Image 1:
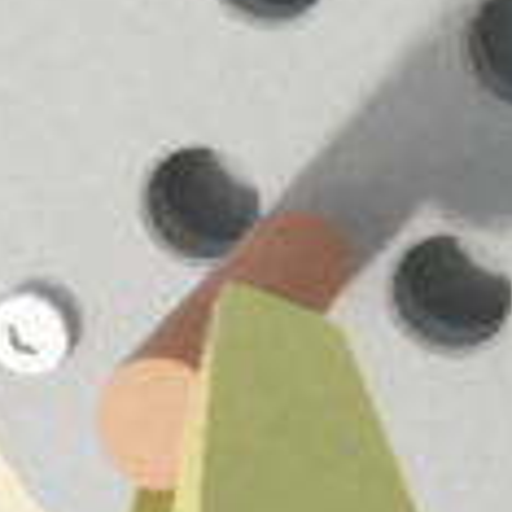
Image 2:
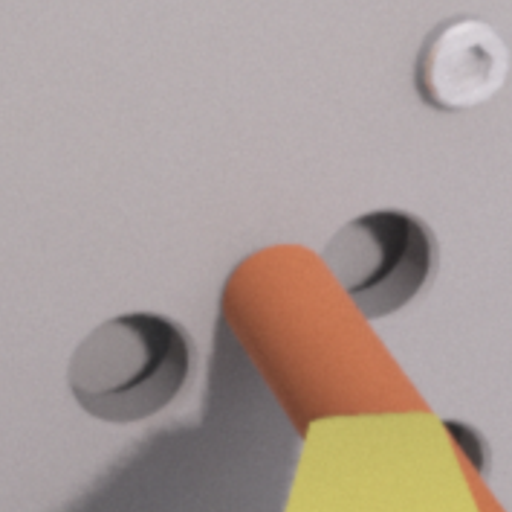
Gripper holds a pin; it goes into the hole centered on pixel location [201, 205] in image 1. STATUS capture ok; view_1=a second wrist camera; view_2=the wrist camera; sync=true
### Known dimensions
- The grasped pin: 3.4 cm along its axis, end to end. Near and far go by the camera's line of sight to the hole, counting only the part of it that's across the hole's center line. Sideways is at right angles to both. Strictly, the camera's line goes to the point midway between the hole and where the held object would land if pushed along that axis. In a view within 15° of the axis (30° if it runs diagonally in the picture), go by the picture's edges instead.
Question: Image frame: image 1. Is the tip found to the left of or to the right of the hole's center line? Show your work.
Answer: Tip at [292, 265], hole at [201, 205]
Gap along the axis ≈ 0.5 mm
Pushed straight in, it lands at [294, 263]
Its miss has a component of 93.0 px to the right
Scale that way ≈ 13.97 px/mm
Offset = 93.0 / 13.97 = 6.7 mm
Answer: right
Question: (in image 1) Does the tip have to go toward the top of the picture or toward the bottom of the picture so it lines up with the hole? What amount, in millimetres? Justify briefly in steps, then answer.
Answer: Tip at [292, 265], hole at [201, 205]
Gap along the axis ≈ 0.5 mm
Pushed straight in, it lands at [294, 263]
Its miss has a component of 49.0 px toward the bottom of the picture
Scale that way ≈ 13.58 px/mm
Offset = 49.0 / 13.58 = 3.6 mm
Answer: up, 3.6 mm
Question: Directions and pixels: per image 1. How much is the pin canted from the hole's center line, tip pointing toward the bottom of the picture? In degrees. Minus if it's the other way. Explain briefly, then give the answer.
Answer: Tip at [292, 265]
30 mm back along its center line: [176, 403]
If it were straight, that would be at [170, 441]
The difference has a component of 37.8 px toward the top of the picture
At about 16.04 px/mm, that's 37.8 / 16.04 = 2.4 mm
Its back end leans asin(2.4 / 30) = 5° that way, so its tip points toward the bottom of the picture
Answer: 5
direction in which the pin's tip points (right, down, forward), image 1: [0.25, -0.17, 0.95]
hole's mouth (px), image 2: [377, 269]
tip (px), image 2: [276, 293]
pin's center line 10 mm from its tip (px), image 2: [331, 373]
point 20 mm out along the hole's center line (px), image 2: [493, 414]
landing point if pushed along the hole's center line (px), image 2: [274, 290]
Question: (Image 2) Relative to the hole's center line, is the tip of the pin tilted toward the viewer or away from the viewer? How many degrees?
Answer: toward, 4°
